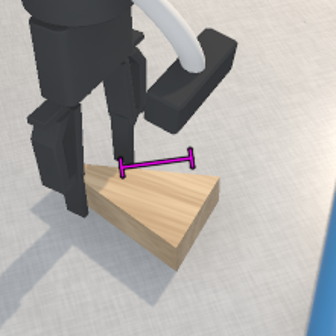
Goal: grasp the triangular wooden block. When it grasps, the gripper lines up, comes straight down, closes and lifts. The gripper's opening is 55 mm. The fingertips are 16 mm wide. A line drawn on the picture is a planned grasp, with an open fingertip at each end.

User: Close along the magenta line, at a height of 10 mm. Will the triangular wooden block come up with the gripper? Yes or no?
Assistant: No
